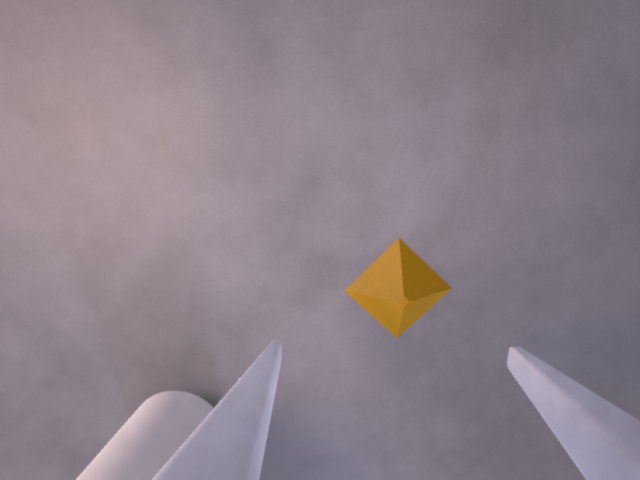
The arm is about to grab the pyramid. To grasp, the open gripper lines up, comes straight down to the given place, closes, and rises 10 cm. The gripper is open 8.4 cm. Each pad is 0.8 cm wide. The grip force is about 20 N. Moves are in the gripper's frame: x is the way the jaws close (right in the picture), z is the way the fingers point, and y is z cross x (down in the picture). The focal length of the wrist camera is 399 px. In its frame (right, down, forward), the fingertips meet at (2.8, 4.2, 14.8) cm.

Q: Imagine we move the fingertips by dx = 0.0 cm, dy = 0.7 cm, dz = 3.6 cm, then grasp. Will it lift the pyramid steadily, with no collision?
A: No
